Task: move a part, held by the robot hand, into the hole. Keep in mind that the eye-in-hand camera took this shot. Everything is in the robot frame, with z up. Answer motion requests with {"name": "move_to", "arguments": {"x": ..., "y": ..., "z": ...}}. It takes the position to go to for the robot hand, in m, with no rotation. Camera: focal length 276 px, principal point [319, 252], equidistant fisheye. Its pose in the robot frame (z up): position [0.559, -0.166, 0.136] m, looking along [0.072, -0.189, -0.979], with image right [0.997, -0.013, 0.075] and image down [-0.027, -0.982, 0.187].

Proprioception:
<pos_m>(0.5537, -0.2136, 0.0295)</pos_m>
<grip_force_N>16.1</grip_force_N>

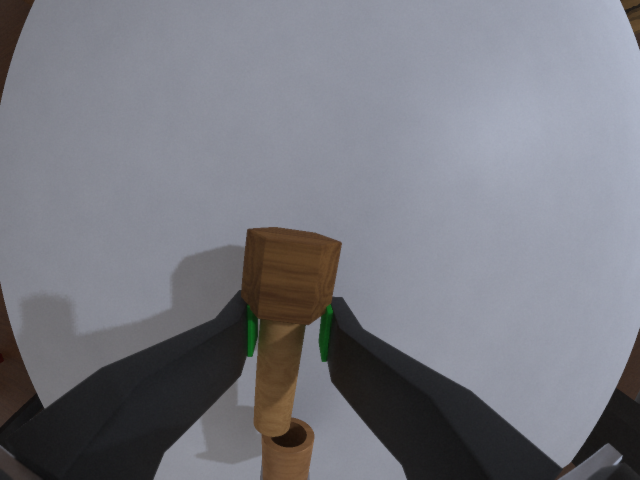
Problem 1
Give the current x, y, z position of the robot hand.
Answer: (0.5537, -0.2136, 0.0295)
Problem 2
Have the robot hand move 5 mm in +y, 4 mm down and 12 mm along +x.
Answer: {"name": "move_to", "arguments": {"x": 0.5657, "y": -0.2086, "z": 0.0255}}
